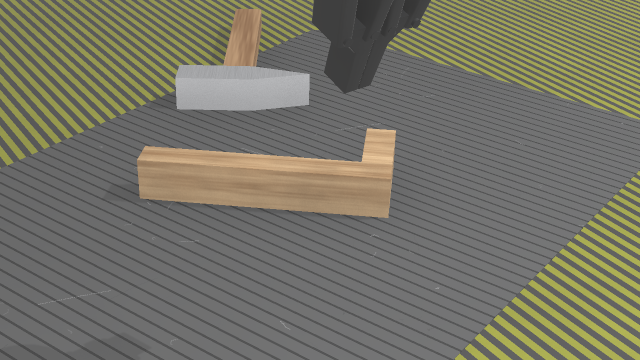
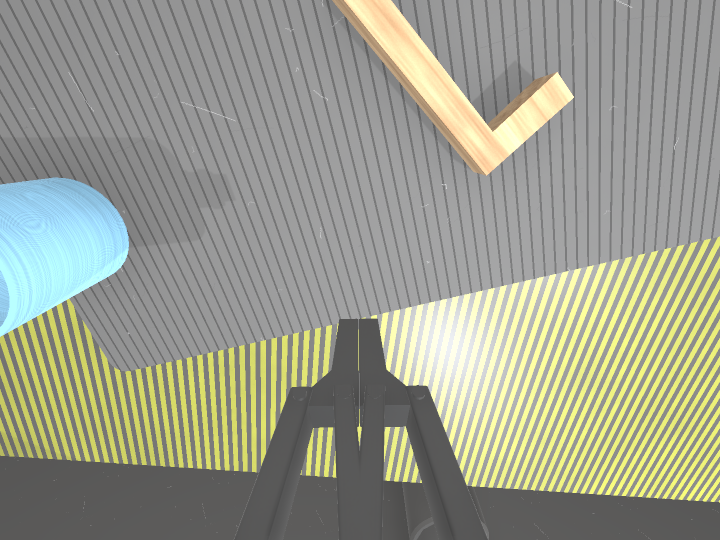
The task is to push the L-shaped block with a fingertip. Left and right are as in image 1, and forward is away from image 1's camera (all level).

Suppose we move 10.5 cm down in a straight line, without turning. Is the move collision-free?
Yes
